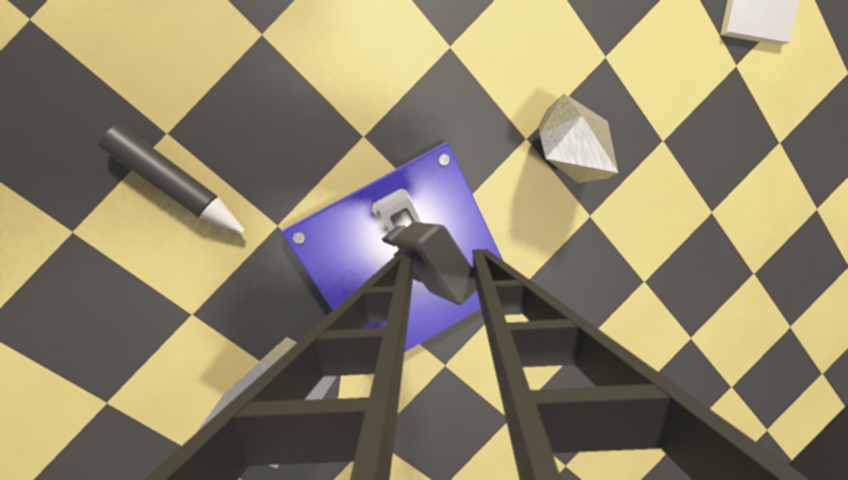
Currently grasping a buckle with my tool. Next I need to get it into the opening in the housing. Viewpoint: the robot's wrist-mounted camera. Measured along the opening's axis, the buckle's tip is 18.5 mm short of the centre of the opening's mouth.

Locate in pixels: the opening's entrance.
(409, 233)

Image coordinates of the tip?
(403, 251)

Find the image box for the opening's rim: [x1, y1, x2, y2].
[388, 206, 430, 259]

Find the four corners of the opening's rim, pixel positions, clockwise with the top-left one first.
(388, 216), (407, 206), (430, 249), (412, 259)

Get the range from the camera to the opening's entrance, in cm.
16.2 cm

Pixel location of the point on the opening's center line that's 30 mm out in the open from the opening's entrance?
(424, 251)

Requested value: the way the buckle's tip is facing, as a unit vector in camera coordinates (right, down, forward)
[-0.45, -0.09, 0.89]

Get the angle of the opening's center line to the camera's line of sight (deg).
14.8 deg

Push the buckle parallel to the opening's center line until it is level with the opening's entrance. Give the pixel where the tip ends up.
(396, 240)

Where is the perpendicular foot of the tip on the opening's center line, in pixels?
(417, 243)

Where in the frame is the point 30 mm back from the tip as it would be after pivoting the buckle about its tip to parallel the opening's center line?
(418, 277)

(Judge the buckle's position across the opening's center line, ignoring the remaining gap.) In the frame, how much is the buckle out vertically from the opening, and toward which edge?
2.7 mm, toward the bottom edge

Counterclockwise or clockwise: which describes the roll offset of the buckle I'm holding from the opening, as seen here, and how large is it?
Counterclockwise, 6.5°.

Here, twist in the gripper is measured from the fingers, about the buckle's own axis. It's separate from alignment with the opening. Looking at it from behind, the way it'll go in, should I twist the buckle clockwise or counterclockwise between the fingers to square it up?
clockwise

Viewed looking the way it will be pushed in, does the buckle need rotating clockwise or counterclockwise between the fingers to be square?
clockwise

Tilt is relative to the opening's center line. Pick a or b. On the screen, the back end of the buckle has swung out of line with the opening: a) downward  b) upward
b
